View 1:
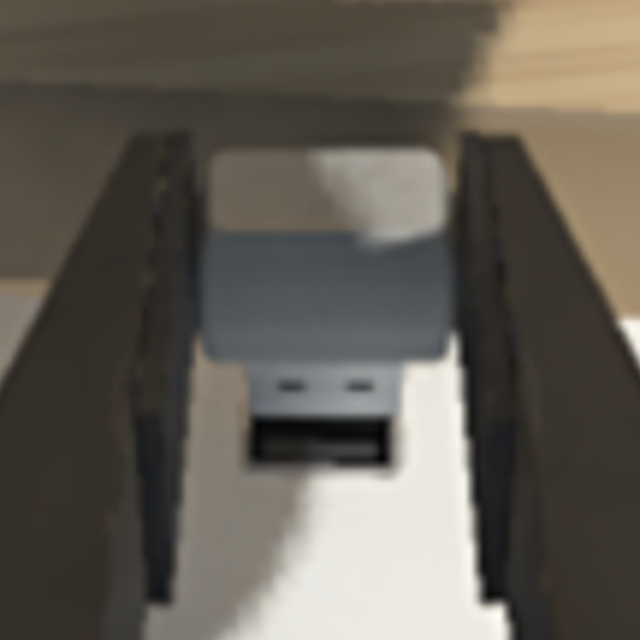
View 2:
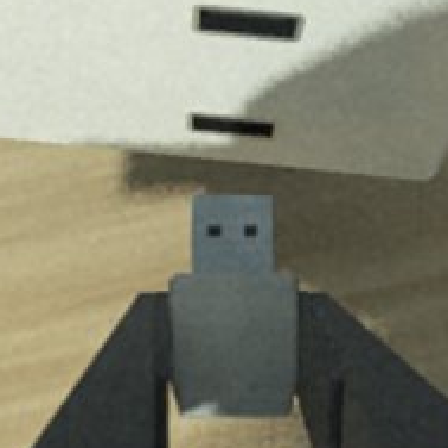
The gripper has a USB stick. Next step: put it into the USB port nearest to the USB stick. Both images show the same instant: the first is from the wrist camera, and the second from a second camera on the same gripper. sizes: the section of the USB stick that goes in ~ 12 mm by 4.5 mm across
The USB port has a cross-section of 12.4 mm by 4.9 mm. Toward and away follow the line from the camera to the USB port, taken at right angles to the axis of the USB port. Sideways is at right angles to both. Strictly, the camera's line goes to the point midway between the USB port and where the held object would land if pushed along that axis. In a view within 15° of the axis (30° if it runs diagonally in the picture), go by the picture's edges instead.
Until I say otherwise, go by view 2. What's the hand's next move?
Swing the USB stick's tail end 6° to the left and 8° toward the viewer, pivoting on its tip. Move the USB stick 0.8 mm to the left and 1.0 mm toward the viewer. Then guide it straight in.
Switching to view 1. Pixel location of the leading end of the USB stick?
(325, 389)
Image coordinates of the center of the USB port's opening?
(320, 438)
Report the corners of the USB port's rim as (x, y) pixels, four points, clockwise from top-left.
(247, 407), (393, 412), (393, 468), (246, 463)
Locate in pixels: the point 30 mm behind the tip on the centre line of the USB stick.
(325, 205)
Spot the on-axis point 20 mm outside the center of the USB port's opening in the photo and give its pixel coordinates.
(349, 370)
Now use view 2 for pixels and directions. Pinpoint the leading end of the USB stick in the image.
(231, 197)
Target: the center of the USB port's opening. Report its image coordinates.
(232, 126)
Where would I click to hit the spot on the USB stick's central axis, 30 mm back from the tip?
(234, 403)
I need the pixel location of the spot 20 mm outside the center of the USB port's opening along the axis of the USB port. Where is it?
(220, 249)
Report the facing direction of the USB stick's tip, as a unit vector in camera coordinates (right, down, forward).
[0.00, -0.97, 0.23]
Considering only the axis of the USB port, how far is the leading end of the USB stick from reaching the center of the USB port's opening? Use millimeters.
11.3 mm
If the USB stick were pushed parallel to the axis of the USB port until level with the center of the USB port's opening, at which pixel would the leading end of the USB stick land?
(237, 130)
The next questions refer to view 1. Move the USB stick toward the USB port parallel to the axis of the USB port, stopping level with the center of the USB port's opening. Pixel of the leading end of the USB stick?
(311, 426)
